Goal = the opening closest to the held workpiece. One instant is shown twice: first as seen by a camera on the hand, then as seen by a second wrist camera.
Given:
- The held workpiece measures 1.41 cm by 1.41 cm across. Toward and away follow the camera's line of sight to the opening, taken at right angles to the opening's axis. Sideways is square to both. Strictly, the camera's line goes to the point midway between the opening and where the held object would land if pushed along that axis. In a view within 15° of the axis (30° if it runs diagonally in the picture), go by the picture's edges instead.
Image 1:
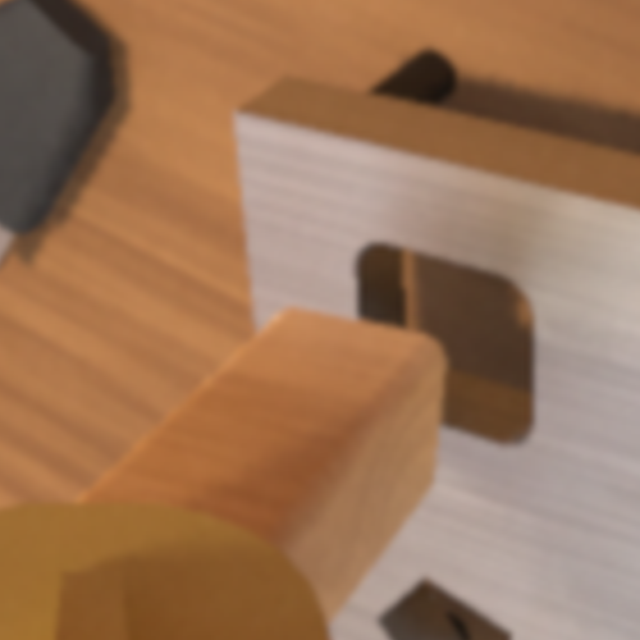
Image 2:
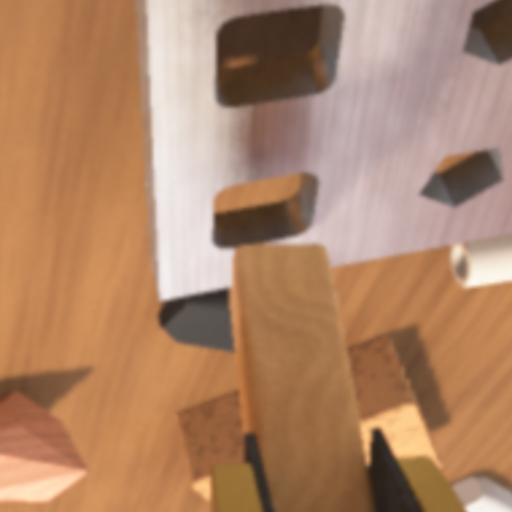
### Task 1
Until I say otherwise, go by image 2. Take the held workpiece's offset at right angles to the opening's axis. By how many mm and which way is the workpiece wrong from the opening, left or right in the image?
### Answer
1.2 mm left
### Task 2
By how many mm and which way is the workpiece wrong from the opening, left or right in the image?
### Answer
1.2 mm left
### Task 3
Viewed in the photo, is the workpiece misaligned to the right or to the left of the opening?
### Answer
Left
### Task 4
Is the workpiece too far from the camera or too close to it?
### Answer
Too far from the camera, by 1.3 mm.
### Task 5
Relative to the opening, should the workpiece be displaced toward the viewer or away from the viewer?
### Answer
Toward the viewer
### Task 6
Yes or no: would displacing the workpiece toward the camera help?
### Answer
Yes
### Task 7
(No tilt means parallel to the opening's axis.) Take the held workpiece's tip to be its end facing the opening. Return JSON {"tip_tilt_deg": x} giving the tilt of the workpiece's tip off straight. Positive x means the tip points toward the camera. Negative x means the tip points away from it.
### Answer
{"tip_tilt_deg": -14}
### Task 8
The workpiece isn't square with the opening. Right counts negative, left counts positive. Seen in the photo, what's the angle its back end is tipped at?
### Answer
7°
